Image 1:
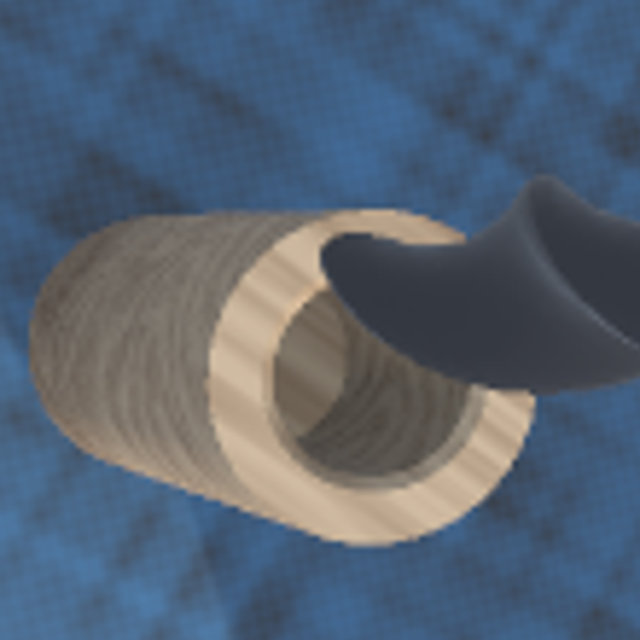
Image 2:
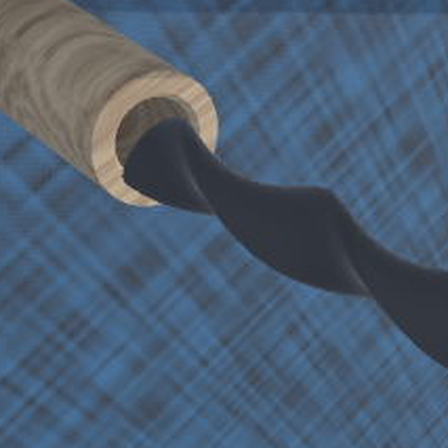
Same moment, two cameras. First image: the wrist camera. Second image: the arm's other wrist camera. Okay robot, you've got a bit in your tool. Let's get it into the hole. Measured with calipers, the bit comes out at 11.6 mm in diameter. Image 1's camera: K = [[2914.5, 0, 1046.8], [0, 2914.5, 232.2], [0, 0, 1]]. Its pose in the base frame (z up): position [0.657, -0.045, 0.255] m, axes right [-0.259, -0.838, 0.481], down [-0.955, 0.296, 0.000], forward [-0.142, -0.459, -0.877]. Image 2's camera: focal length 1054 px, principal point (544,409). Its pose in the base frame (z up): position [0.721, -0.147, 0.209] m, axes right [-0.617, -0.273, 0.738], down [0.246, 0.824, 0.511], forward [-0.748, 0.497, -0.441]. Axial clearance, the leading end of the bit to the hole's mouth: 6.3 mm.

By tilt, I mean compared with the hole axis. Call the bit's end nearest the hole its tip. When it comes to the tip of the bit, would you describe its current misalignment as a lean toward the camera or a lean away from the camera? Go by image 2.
Away
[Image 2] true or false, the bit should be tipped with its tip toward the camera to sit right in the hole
true
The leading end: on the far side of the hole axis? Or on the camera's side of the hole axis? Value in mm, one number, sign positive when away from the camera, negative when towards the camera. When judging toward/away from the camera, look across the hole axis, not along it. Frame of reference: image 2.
-4.9
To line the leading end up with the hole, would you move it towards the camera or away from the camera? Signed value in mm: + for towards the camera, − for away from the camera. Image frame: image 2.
-4.9
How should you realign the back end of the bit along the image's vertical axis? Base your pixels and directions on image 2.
Tilt it down
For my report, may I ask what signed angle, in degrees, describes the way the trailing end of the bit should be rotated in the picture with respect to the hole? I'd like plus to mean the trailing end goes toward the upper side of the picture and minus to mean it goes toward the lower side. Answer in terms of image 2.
-4.7°
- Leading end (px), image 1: (407,292)
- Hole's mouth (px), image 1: (377,376)
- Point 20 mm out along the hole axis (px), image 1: (481,393)
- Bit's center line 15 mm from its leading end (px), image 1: (515,285)
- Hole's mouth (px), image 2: (157,140)
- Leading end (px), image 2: (153,151)
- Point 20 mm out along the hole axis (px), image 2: (244,201)
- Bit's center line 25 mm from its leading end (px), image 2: (270,213)
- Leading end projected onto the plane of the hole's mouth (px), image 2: (126,132)
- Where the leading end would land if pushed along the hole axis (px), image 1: (376,290)
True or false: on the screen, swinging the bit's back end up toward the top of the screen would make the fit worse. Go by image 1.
True
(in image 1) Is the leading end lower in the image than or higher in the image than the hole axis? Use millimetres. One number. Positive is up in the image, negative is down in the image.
5.1
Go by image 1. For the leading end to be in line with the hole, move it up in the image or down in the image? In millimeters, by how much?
5.1 mm down
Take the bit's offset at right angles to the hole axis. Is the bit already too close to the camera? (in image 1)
Yes
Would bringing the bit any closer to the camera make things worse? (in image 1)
Yes
